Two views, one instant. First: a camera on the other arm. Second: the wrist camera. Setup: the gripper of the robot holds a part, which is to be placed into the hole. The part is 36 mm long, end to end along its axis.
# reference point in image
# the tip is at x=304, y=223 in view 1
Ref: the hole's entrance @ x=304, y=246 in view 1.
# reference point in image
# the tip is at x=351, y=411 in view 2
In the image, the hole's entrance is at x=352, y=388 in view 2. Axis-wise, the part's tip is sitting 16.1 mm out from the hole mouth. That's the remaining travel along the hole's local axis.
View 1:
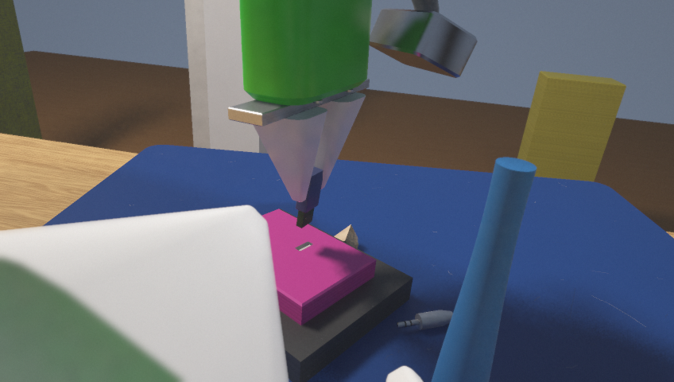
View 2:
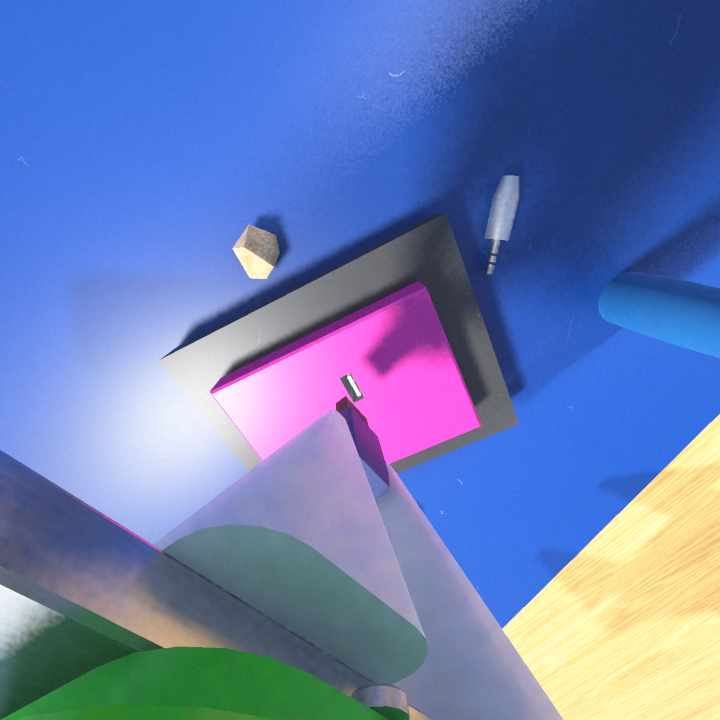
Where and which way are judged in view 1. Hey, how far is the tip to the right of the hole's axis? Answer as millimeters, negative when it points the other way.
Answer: -0.7
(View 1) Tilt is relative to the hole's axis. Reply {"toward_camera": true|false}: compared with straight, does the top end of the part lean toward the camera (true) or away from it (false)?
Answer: {"toward_camera": true}
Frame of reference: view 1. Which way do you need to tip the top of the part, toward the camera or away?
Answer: away
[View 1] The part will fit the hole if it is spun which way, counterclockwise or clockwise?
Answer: clockwise
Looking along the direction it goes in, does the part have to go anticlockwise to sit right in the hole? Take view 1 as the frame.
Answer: No
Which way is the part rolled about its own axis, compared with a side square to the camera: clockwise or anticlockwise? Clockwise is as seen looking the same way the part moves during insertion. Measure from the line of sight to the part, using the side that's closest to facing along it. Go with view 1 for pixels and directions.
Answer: Clockwise
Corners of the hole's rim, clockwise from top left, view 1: x=294, y=248, x=308, y=241, x=313, y=244, x=299, y=251
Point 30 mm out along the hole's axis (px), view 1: x=306, y=204
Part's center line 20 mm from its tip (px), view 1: x=308, y=195
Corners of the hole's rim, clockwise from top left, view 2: x=339, y=378, x=350, y=372, x=364, y=398, x=353, y=402
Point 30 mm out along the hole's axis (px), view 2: x=354, y=434
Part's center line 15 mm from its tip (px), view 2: x=355, y=434
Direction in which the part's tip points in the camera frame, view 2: [-0.10, -0.31, 0.95]
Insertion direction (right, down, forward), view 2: [-0.04, -0.39, 0.92]
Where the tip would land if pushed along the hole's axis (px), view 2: x=350, y=389
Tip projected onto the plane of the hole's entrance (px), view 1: x=303, y=245
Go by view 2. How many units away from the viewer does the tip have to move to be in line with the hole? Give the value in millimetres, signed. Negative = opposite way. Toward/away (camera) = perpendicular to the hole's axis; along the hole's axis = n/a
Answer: -0.5
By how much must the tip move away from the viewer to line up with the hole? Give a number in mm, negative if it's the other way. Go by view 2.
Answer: -0.5
